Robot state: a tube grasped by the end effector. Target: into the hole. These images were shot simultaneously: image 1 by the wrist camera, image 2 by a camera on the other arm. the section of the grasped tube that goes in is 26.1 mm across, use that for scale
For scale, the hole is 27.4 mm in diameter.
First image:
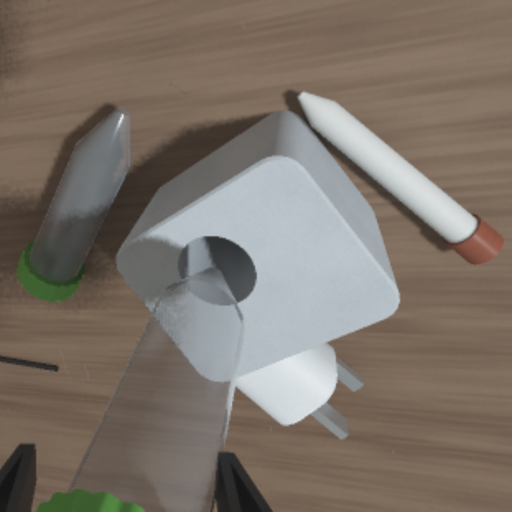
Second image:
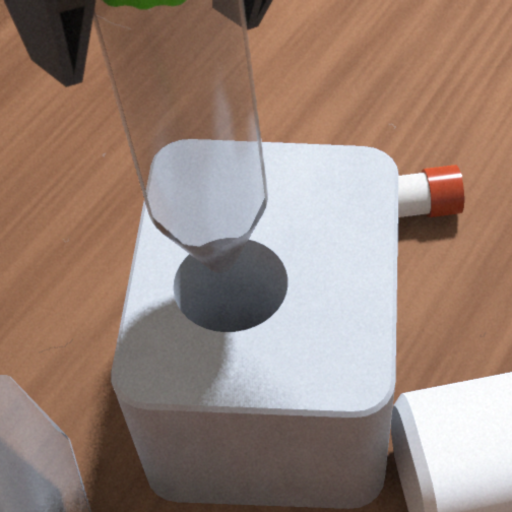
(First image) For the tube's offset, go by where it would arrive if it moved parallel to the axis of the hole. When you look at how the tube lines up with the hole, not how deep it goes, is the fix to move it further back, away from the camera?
Yes
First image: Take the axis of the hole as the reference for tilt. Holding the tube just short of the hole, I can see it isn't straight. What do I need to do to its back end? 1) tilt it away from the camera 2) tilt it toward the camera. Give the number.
1
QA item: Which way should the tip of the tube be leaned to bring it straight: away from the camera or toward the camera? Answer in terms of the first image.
The tip should be leaned 2° toward the camera.
